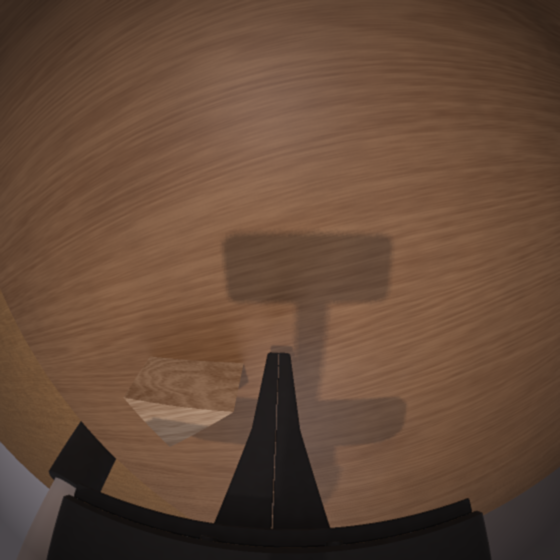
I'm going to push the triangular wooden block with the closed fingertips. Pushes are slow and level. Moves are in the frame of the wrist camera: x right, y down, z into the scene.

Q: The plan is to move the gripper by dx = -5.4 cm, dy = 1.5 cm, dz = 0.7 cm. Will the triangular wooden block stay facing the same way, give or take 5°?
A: Yes
